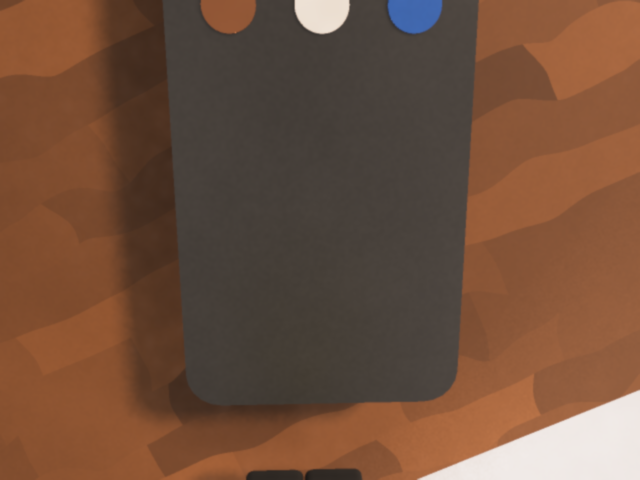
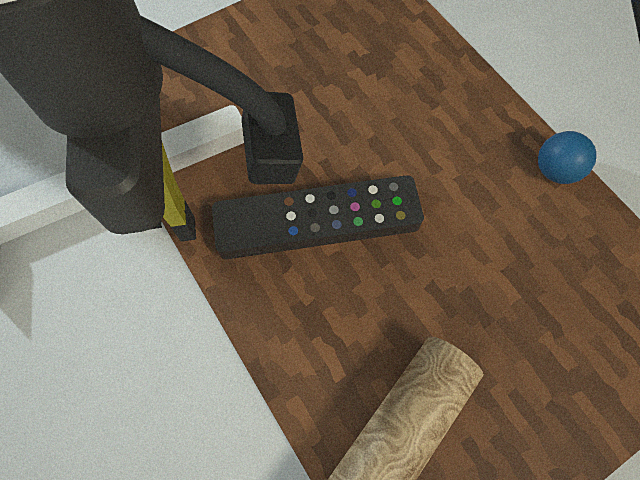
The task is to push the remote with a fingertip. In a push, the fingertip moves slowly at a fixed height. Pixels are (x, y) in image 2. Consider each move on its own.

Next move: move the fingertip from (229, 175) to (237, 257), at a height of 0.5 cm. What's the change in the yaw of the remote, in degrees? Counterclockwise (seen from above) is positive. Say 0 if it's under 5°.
29

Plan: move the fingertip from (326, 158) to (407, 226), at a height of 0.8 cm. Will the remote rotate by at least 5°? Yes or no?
Yes

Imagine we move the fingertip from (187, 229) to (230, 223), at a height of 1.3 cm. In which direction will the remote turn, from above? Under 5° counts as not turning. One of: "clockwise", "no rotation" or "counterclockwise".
no rotation

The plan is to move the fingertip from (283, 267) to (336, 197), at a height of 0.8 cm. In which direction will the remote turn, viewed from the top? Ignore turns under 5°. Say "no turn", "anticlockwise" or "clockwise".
no turn

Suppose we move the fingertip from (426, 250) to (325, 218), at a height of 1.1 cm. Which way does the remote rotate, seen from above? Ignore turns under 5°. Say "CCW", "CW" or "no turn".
CCW

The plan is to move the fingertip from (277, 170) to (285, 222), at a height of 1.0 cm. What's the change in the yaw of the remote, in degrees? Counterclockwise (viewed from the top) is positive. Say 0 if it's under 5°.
21

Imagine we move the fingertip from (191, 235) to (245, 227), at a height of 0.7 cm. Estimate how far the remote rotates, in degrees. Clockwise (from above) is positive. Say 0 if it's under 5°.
0

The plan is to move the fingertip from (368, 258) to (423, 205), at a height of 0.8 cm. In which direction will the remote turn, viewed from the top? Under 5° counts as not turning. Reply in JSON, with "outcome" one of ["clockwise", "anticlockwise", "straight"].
{"outcome": "anticlockwise"}

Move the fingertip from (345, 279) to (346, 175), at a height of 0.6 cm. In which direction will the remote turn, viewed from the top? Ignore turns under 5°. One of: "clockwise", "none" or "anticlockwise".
anticlockwise

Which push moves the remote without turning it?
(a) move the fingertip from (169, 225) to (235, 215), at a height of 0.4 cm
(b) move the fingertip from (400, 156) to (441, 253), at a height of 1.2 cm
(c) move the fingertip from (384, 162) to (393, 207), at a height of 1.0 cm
(a)

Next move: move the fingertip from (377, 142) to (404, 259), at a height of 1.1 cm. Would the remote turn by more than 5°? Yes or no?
Yes

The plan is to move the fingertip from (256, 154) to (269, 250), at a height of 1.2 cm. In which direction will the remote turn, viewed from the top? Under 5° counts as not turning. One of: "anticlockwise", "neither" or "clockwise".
anticlockwise

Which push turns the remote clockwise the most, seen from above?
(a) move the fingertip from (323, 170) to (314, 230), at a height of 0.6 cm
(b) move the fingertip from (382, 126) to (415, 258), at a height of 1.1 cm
(b)
